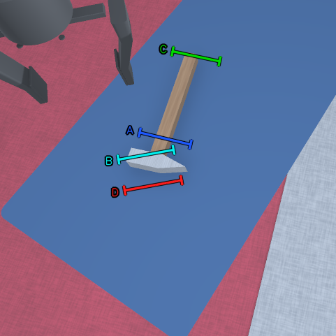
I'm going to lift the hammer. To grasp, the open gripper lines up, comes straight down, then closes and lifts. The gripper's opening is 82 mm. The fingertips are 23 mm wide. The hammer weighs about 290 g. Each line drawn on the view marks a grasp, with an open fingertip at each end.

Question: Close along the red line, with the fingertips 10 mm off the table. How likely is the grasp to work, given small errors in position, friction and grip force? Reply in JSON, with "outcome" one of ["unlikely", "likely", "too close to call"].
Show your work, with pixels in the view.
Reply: Open fingertips: (124, 190) and (181, 180)
Way in: clear.
Between the pads: nothing. They close 5 mm to the side of it.
Answer: {"outcome": "unlikely"}
